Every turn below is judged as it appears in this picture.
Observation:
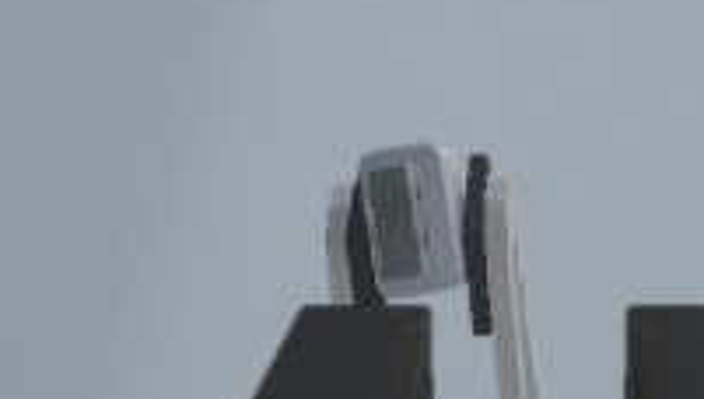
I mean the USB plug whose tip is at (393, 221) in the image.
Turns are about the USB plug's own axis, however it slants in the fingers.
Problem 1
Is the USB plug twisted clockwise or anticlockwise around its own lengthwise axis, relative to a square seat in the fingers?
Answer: anticlockwise
